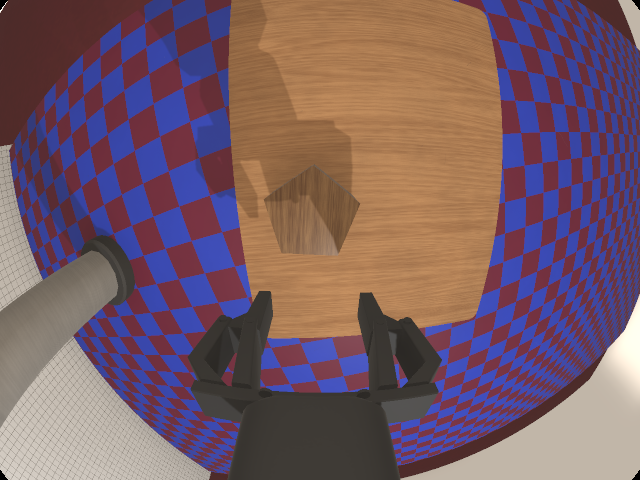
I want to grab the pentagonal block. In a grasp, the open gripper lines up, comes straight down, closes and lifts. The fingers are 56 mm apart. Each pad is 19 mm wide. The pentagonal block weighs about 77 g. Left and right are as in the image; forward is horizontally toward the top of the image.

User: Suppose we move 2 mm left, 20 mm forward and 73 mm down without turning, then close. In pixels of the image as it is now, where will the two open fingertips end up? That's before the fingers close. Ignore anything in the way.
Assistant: (282, 238) and (345, 239)

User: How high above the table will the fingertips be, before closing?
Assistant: 5 mm

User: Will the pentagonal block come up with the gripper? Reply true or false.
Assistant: true
